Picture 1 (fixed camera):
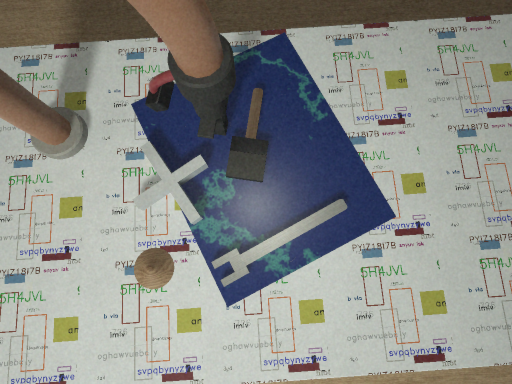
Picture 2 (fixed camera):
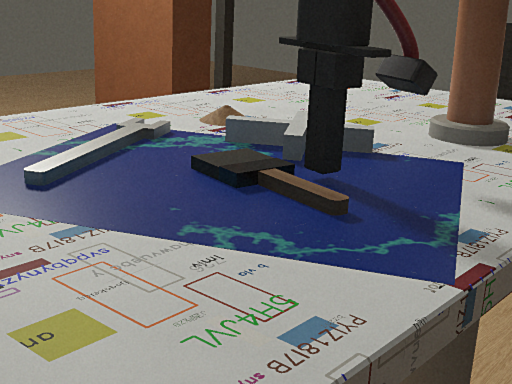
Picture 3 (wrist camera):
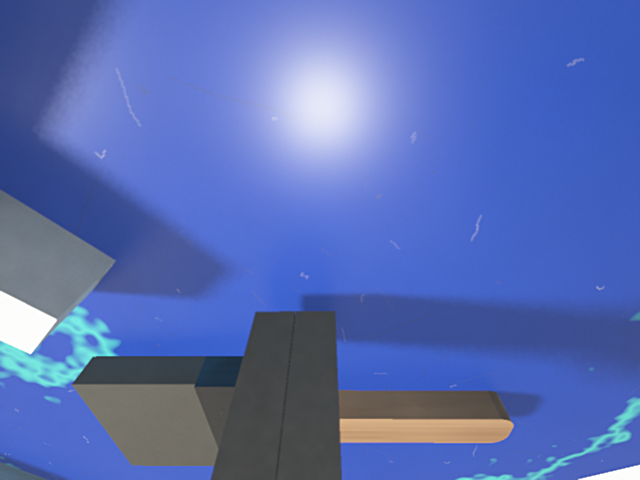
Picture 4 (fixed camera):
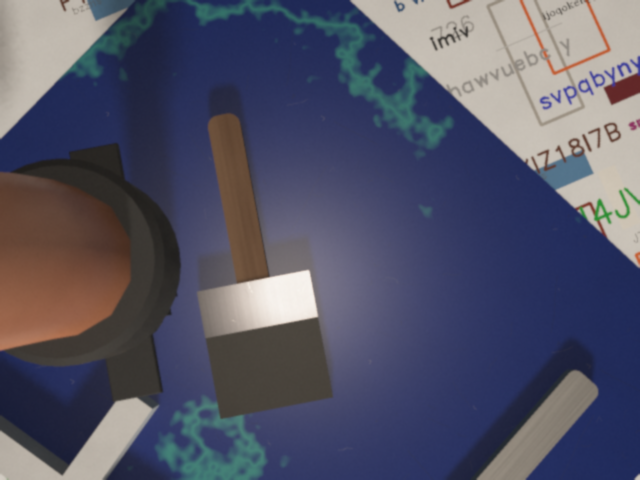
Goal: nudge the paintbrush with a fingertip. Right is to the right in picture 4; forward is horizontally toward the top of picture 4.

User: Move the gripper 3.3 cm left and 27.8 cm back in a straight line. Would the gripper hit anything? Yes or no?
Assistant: Yes
